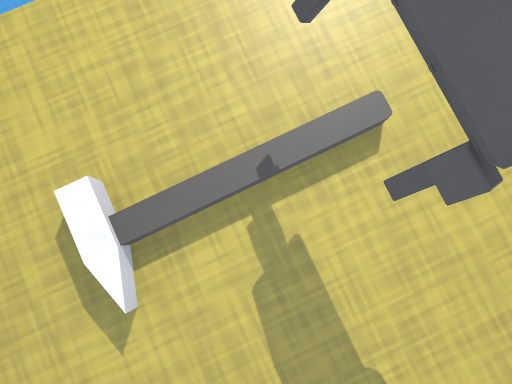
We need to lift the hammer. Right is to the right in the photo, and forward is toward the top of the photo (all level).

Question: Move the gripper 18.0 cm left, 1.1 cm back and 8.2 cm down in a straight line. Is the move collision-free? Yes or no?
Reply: No
